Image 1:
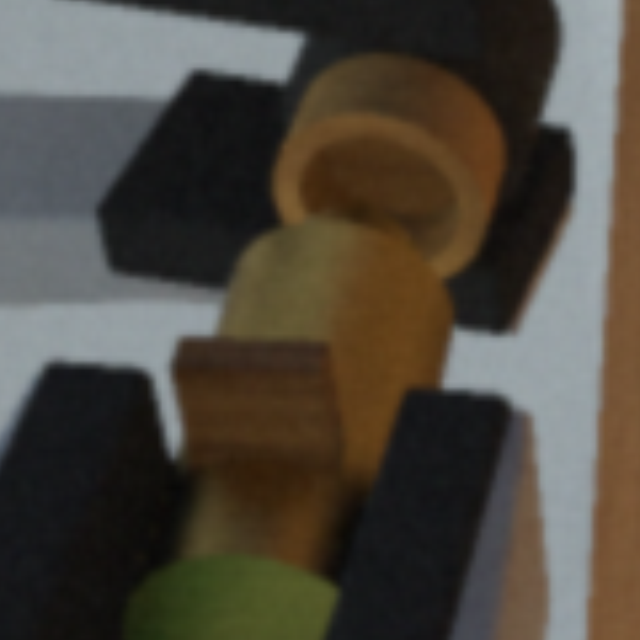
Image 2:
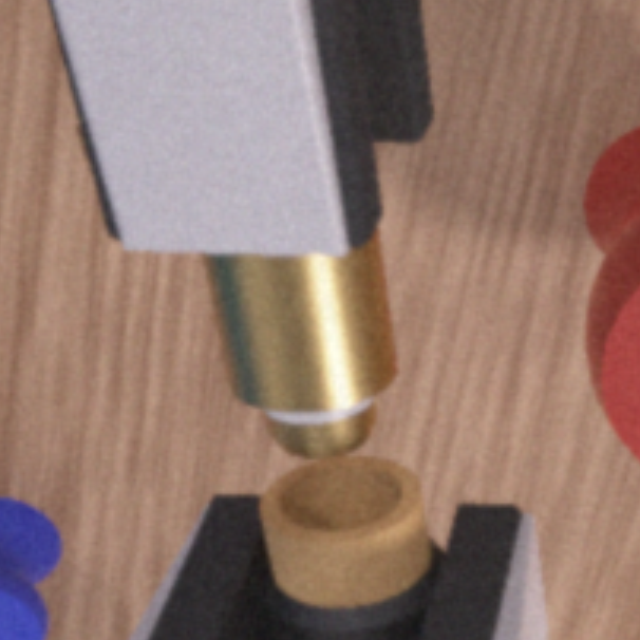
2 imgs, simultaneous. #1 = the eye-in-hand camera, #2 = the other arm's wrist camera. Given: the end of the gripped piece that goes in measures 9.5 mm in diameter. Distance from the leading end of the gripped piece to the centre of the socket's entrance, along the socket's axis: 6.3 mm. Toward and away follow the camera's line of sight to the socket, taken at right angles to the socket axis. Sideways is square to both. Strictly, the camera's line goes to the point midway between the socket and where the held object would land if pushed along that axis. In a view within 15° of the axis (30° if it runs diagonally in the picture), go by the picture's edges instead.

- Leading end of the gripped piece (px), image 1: (358, 253)
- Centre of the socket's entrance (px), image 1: (380, 203)
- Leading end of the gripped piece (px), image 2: (325, 438)
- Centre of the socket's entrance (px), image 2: (341, 497)
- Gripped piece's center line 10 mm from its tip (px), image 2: (307, 333)
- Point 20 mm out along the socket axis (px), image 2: (305, 295)
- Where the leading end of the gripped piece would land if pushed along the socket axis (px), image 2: (336, 497)
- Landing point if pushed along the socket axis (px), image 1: (379, 196)
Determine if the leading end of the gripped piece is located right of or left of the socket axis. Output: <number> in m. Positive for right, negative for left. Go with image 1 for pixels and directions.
0.000
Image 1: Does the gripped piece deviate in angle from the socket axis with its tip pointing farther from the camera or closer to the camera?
Farther
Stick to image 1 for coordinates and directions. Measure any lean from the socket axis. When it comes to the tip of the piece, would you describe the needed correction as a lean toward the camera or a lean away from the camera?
Toward
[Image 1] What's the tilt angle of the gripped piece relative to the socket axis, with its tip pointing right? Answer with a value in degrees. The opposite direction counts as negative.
-2.9
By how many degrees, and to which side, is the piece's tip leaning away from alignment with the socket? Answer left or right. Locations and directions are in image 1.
2.9 degrees, left
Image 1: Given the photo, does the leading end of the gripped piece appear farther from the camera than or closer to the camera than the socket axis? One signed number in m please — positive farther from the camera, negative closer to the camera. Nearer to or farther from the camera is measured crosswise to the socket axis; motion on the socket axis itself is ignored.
0.000
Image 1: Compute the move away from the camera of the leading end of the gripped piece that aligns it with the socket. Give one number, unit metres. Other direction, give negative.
0.000
